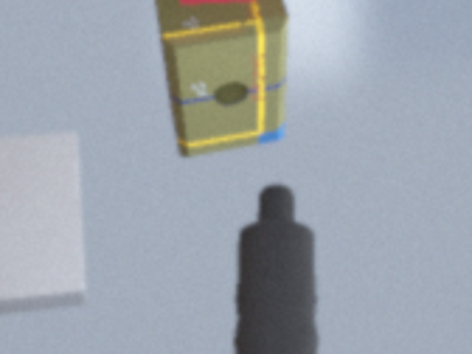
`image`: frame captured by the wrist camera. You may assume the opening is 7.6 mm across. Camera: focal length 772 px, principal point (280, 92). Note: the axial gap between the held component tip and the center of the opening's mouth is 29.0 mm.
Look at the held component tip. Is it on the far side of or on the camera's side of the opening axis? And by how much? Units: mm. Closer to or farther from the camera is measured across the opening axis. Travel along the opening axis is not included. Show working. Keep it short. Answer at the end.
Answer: Tip at (276, 191), opening at (230, 94)
Gap along the axis ≈ 29.0 mm
Pushed straight in, it lands at (244, 73)
Its miss has a component of 16.7 px towards the camera
Scale that way ≈ 3.01 px/mm
Offset = 16.7 / 3.01 = 5.5 mm
Answer: 5.5 mm to the camera's side
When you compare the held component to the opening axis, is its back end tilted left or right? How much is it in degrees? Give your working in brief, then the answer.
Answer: Tip at (276, 191)
20 mm back along its center line: (276, 297)
If it were straight, that would be at (303, 291)
The difference has a component of 28.1 px left
At about 5.97 px/mm, that's 28.1 / 5.97 = 4.7 mm
Its back end leans asin(4.7 / 20) = 14° that way, so its tip points right
Answer: 14° left
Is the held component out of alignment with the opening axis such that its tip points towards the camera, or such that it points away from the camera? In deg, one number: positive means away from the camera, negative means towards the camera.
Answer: -2
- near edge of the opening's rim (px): (227, 83)
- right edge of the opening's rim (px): (248, 89)
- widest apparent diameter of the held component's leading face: 30 px
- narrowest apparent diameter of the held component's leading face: 14 px
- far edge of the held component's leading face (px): (278, 198)
